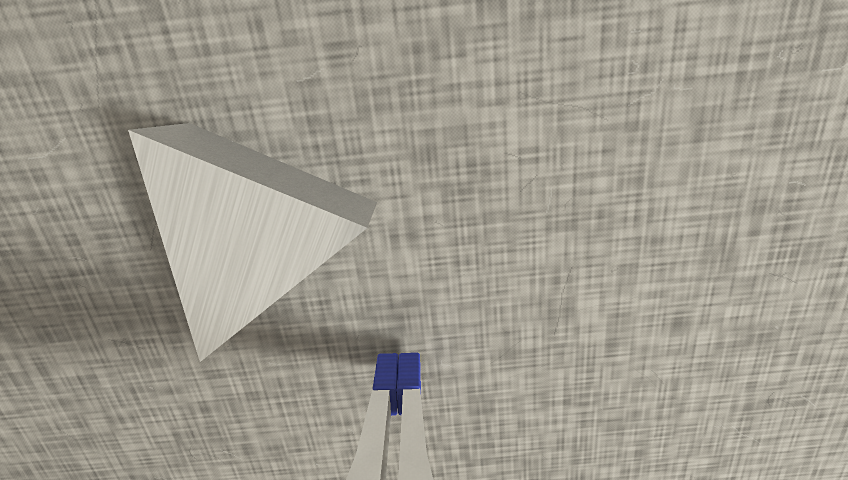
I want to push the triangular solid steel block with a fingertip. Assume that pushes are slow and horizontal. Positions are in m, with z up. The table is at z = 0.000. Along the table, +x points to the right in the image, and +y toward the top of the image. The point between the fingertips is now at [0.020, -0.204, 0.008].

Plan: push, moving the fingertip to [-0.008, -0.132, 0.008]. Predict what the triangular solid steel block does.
It slides, and turns counterclockwise by about 40° (seen from above).
